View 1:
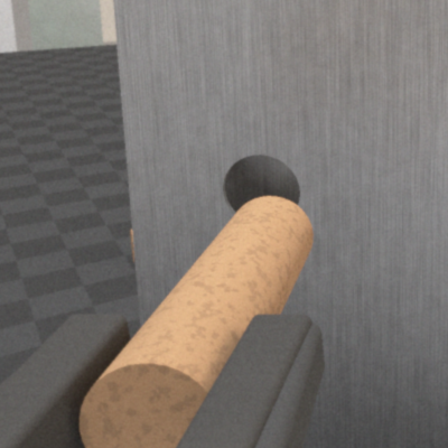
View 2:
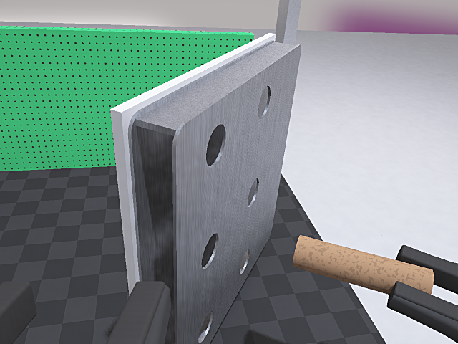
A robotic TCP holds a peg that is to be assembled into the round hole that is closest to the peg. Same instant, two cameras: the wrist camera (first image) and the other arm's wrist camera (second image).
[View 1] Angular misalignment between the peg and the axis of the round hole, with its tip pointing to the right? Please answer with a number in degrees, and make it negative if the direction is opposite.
-2

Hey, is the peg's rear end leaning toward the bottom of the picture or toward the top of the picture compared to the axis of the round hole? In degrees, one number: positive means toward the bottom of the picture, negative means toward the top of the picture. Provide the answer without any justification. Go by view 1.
-3

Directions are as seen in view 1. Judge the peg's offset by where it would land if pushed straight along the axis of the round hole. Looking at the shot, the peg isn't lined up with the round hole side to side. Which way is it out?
Right

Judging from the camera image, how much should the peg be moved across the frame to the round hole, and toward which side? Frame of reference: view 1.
16.8 mm toward the left

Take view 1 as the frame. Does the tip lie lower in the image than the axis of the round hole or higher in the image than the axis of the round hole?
Higher

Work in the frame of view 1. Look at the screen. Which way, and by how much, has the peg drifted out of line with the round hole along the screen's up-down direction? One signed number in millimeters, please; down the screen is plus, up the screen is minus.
-7.8 mm
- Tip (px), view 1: (271, 235)
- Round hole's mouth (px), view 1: (261, 191)
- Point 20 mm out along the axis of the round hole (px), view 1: (240, 218)
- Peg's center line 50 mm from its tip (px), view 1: (200, 348)
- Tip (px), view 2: (296, 250)
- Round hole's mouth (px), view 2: (210, 251)
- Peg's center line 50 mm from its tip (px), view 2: (386, 275)
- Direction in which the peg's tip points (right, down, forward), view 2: [-0.93, -0.20, 0.32]
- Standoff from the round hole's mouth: 48.2 mm
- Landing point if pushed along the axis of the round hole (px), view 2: (222, 225)
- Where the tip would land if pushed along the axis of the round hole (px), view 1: (317, 166)
